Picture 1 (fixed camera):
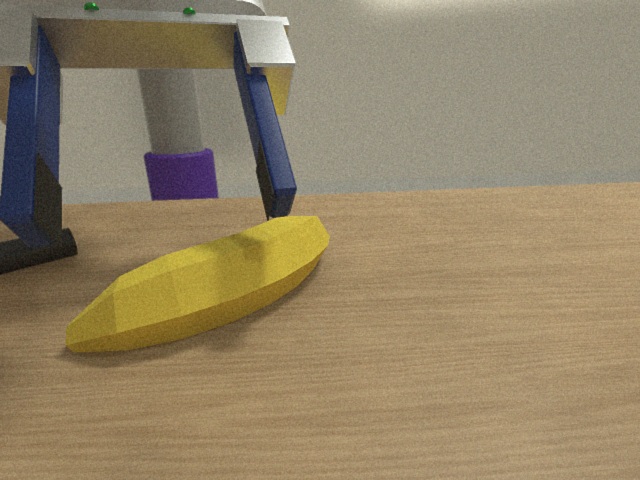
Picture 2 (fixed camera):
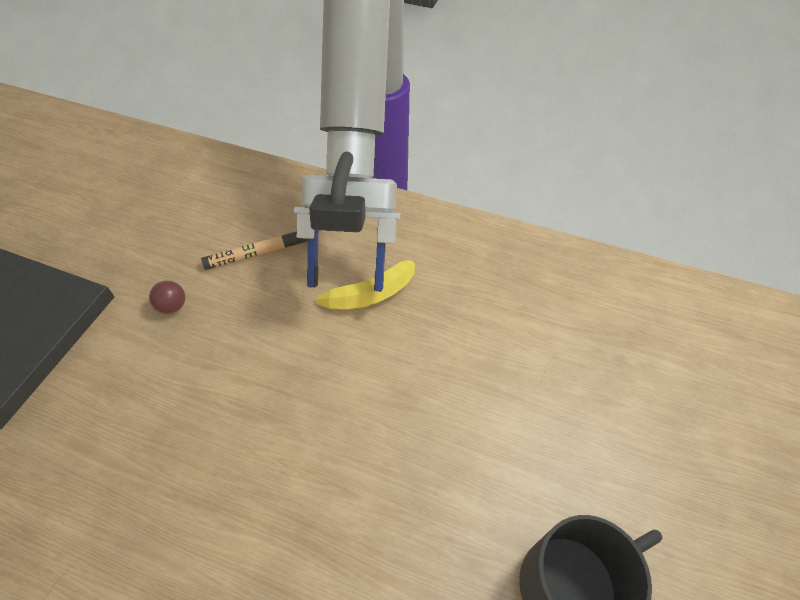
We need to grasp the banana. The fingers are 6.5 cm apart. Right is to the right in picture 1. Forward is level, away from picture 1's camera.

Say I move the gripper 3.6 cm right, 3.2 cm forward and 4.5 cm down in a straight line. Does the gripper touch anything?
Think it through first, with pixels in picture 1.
Path of the gripper's tip: [168, 220] to [294, 294]
Height above the table: 4.5 cm to 0.0 cm
After 2.2 cm, a finger hits the banana at [127, 275].
Answer: Yes
